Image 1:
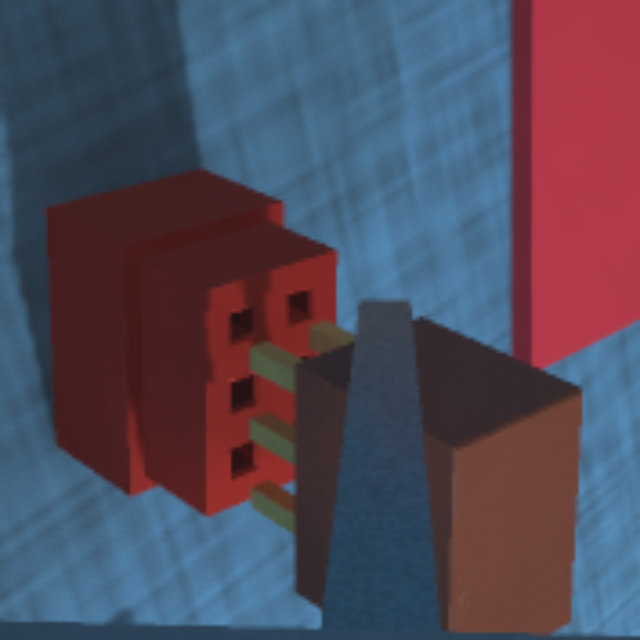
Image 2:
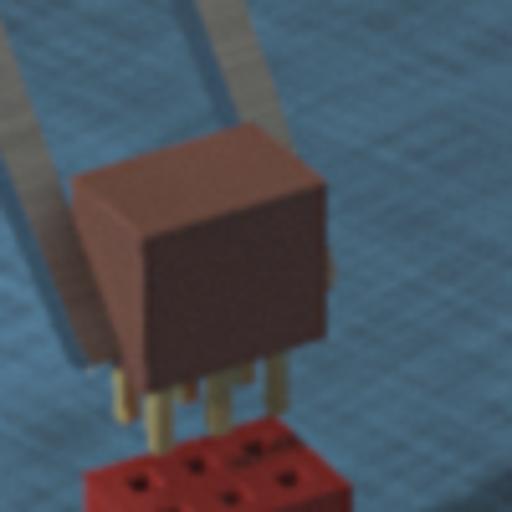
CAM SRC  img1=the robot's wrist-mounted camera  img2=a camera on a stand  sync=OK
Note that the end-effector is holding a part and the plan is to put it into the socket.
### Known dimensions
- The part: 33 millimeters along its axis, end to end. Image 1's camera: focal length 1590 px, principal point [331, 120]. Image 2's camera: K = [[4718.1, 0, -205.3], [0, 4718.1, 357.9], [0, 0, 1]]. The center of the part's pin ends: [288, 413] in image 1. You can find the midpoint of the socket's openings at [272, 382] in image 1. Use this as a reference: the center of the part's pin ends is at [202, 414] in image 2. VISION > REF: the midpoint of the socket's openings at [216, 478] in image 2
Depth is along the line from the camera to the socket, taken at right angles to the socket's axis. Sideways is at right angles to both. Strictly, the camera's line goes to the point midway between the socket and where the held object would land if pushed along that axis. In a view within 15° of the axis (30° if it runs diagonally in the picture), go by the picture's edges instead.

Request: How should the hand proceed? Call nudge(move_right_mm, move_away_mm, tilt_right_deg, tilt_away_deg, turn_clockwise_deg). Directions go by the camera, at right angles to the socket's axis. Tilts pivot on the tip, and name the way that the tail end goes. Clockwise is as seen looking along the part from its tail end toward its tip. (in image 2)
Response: nudge(1.6, -3.3, 0, 0, 1)
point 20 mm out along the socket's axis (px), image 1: [396, 449]
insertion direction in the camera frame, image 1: [-0.66, -0.22, 0.72]
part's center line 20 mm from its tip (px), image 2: [200, 271]
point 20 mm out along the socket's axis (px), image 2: [215, 338]
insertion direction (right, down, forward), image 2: [0.06, 0.85, 0.53]
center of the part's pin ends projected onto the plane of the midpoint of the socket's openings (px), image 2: [203, 463]
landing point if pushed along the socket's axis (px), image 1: [246, 390]
